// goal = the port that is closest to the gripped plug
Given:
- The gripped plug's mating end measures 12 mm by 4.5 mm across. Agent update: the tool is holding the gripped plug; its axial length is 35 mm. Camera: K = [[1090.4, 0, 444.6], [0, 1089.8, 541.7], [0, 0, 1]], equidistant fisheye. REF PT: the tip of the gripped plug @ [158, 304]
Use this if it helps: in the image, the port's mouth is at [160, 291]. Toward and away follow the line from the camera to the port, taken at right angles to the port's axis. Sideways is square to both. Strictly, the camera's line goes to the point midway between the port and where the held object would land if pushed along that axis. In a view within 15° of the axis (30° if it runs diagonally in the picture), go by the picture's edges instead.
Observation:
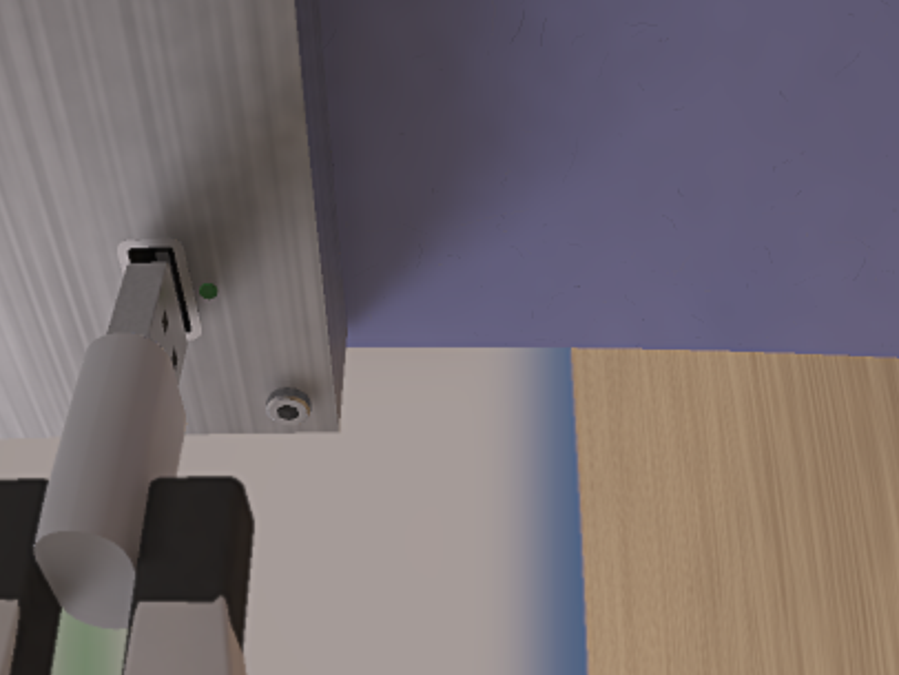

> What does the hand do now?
It's lined up and straight, so slide it straight in.

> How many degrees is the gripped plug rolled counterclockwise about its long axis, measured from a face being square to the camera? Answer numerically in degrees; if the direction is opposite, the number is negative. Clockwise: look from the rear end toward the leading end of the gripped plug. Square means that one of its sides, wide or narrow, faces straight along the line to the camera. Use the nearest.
22
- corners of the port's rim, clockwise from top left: [126, 248], [173, 245], [192, 332], [149, 334]
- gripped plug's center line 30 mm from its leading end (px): [103, 536]
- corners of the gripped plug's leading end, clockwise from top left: [126, 262], [168, 260], [188, 343], [149, 344]
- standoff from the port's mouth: 1.8 mm
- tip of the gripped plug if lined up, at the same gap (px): [157, 303]
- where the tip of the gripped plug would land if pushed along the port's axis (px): [161, 292]
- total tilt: 0°
